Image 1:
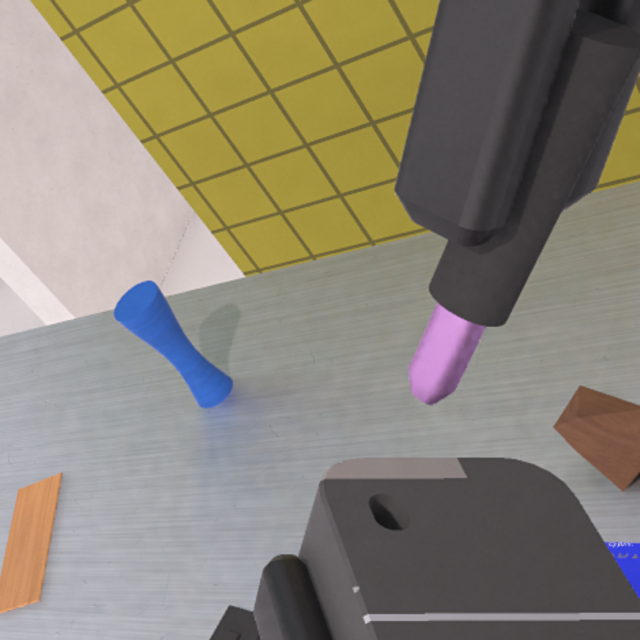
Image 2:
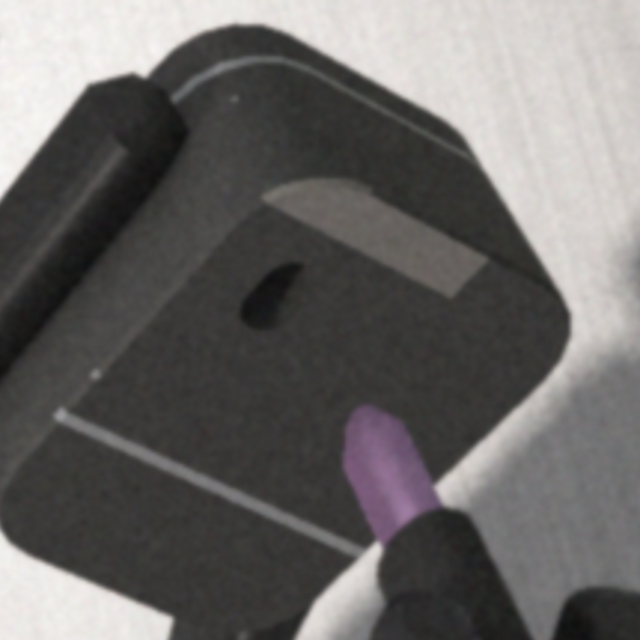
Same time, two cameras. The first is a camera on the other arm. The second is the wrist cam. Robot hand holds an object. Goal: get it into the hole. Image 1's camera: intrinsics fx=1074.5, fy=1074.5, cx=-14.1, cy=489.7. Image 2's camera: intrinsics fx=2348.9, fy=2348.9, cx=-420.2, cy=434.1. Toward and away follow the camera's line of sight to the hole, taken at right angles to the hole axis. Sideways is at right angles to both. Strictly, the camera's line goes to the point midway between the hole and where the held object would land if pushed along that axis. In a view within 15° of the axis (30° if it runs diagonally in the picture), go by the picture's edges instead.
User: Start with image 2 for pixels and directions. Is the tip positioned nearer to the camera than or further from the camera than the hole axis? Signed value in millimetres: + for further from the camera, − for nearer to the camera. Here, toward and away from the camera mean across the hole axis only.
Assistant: -0.5
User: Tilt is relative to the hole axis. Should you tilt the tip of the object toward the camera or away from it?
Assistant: away
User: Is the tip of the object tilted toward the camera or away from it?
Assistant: toward
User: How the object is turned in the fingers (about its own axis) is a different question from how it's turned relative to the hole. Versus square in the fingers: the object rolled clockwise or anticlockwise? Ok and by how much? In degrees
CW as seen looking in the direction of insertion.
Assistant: 0°
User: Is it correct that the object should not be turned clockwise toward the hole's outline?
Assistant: No
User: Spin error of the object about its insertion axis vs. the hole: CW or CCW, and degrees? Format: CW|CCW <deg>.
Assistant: CCW 30
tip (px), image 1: (423, 396)
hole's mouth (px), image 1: (389, 511)
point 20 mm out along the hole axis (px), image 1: (459, 316)
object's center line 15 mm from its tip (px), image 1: (499, 231)
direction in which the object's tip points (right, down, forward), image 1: [-0.08, 0.71, 0.70]
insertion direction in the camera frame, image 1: [-0.01, 0.74, 0.67]
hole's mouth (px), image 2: (278, 297)
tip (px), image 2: (362, 422)
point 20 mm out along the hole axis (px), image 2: (397, 552)
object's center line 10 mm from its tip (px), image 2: (433, 571)
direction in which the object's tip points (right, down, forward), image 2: [-0.09, -0.69, 0.72]
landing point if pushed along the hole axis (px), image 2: (294, 281)
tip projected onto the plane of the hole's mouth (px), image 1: (386, 502)
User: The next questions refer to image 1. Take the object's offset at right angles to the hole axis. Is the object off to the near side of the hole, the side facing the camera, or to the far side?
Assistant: far
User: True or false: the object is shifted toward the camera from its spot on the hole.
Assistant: False
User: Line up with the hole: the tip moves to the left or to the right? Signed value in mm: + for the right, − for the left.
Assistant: 0.5
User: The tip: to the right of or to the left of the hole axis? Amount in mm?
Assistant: 0.5 mm left
